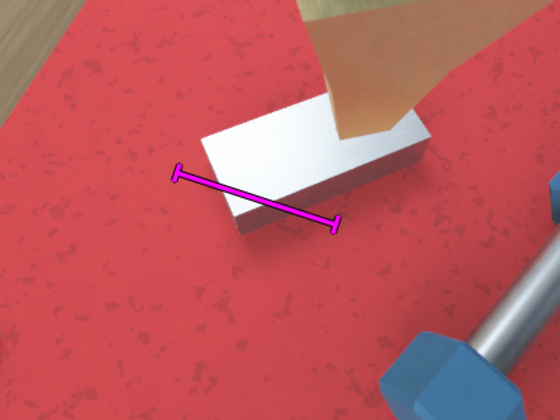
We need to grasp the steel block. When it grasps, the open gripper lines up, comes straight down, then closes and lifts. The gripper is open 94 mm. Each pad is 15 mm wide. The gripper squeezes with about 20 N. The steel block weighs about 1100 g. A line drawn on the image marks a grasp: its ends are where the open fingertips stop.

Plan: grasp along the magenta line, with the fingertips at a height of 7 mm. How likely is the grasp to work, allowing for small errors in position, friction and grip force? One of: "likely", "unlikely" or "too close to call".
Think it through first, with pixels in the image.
Open fingertips: (176, 172) and (335, 224)
Way in: clear.
The fingers overlap it by 18 mm from their tips.
They meet a corner or a slope.
That's too steep for friction to hold.
Answer: unlikely
